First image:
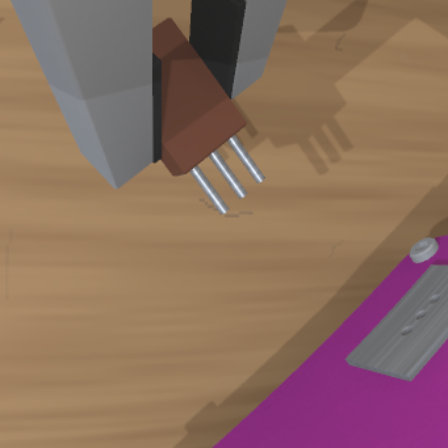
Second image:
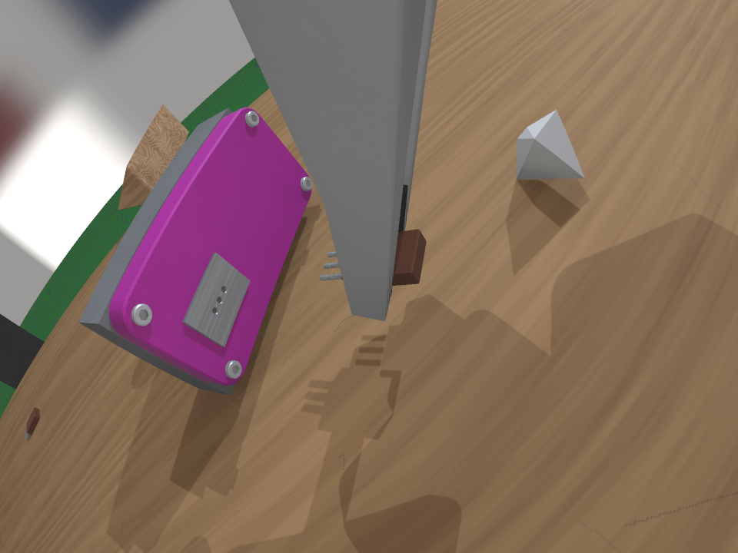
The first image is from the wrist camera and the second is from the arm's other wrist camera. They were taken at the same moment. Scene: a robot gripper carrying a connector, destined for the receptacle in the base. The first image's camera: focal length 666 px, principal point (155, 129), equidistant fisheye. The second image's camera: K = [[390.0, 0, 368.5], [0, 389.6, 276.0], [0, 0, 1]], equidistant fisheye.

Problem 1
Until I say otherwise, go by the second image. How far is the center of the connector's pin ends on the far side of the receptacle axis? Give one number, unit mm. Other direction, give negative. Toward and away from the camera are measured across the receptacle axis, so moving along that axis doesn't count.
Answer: 9

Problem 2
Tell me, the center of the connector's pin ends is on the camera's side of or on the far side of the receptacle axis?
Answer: far side
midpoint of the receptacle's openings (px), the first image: (420, 314)
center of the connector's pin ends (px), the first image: (243, 195)
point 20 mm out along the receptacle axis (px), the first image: (354, 211)
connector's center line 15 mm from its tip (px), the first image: (179, 106)
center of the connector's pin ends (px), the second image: (325, 266)
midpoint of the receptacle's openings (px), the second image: (219, 300)
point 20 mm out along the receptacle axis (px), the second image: (268, 297)
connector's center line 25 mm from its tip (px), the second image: (417, 256)
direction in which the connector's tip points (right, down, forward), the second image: [-0.86, 0.08, 0.50]
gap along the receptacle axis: 31 mm
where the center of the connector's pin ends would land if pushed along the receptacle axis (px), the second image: (242, 275)
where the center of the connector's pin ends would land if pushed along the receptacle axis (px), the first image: (360, 360)

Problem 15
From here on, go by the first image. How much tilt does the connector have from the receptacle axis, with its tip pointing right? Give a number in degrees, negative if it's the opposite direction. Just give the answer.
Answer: 0

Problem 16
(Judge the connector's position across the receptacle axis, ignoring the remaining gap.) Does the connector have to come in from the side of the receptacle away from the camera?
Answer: No
